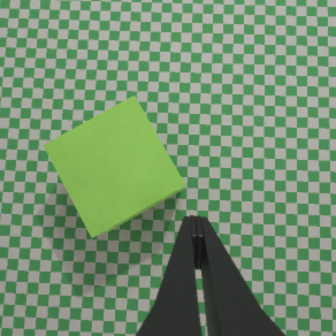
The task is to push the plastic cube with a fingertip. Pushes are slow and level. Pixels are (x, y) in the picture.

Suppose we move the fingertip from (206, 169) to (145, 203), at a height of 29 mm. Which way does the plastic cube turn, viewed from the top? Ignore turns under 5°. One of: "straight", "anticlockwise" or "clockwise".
clockwise

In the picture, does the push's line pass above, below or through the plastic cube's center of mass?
Below it

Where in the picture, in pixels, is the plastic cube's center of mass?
(121, 170)

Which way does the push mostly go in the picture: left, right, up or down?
left
